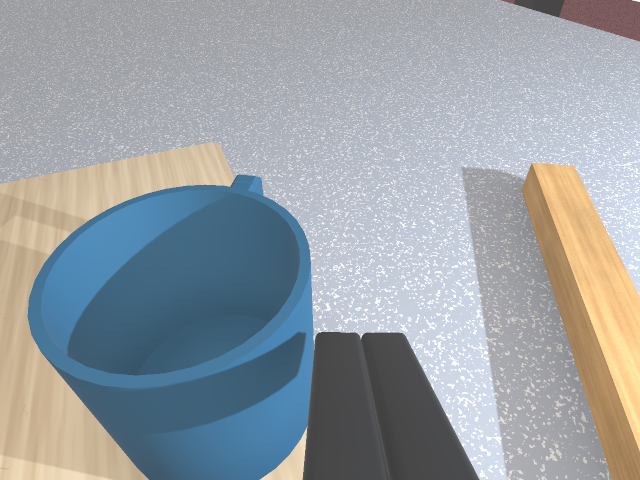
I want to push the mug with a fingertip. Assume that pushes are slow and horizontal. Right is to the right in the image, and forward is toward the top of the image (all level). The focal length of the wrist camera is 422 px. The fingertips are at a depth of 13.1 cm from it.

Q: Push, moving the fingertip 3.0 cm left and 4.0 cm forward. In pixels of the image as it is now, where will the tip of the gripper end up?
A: (274, 262)

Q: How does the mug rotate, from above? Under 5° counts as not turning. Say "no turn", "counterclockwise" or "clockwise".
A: counterclockwise

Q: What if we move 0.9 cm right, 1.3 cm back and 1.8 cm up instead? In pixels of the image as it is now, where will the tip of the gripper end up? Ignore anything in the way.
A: (401, 361)

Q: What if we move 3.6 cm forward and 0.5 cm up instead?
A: (354, 261)

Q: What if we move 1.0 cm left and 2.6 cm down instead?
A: (327, 394)
